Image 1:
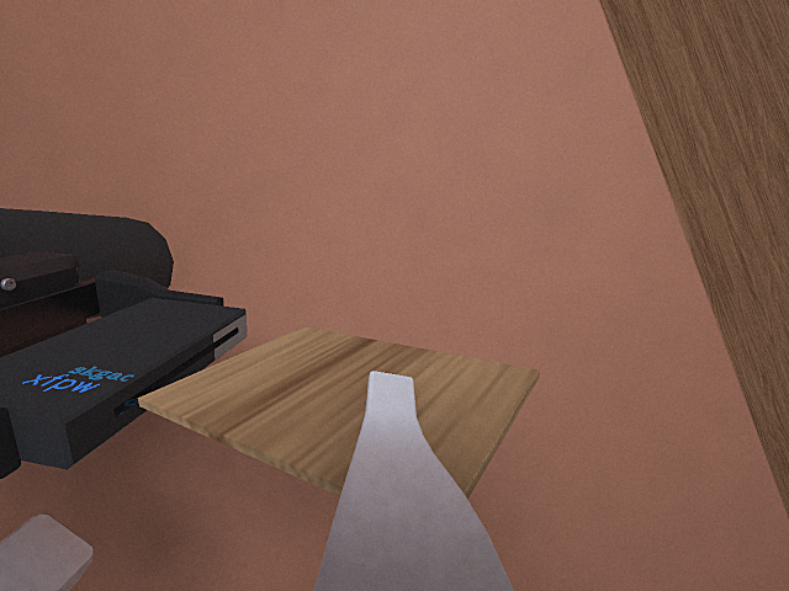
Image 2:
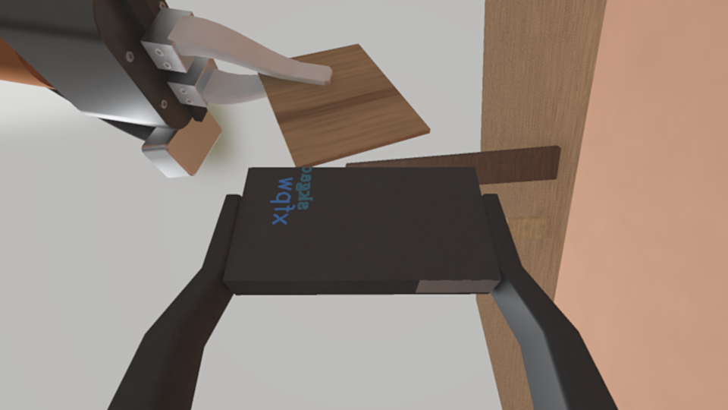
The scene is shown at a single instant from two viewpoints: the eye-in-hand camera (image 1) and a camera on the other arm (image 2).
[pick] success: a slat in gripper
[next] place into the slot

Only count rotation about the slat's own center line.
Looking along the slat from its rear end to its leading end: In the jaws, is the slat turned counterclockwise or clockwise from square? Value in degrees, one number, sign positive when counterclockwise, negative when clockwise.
+3
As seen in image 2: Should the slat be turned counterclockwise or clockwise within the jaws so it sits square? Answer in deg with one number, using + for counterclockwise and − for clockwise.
+3
